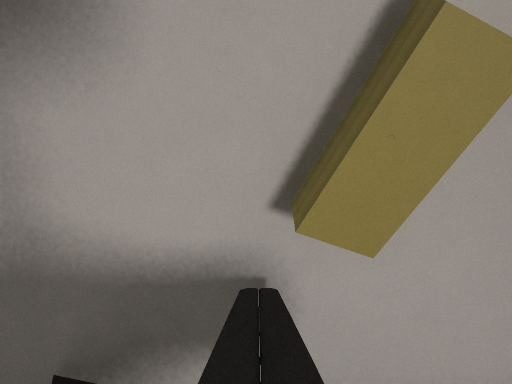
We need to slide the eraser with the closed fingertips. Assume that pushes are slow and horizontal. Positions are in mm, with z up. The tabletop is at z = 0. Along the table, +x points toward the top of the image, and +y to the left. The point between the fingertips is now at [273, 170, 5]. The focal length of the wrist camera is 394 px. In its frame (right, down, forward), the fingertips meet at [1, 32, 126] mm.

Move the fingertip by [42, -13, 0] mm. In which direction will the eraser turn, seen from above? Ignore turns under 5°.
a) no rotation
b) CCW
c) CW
c

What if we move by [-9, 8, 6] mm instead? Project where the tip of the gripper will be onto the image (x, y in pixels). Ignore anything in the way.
[232, 326]
